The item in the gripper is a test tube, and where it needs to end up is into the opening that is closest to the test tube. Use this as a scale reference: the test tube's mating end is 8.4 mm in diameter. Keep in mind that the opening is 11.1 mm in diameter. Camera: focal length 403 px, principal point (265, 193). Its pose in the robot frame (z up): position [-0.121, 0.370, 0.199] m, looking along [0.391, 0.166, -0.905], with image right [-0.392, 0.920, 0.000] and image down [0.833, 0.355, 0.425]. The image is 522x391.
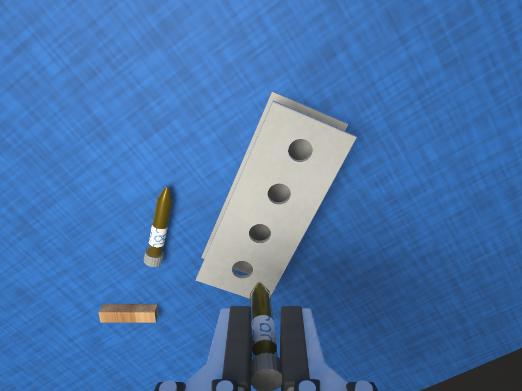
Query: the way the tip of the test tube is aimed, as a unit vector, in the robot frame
[0.03, -0.06, -1.00]
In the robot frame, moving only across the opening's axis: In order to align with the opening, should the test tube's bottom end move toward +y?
no
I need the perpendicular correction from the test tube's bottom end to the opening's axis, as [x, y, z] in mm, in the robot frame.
[-2.8, -1.4, 0.0]
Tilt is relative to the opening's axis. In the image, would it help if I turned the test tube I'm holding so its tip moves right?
Yes
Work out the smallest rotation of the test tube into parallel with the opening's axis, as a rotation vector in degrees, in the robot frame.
[3, 2, 0]
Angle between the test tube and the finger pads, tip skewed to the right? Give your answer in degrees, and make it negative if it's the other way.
-4
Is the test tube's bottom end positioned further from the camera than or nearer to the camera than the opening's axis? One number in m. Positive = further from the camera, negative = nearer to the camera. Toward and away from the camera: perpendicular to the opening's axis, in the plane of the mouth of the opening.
0.0031
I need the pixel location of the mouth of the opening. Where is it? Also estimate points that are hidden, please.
(259, 233)
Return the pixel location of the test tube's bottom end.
(259, 283)
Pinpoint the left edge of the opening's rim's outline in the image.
(248, 233)
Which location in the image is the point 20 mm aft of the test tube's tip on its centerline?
(261, 316)
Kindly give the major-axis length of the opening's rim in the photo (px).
22
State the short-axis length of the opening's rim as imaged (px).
19
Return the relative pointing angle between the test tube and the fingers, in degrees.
4
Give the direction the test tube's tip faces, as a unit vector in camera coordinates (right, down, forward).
[-0.07, -0.42, 0.90]
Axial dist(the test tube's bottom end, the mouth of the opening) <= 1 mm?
no
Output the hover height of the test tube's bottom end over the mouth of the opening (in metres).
0.0358
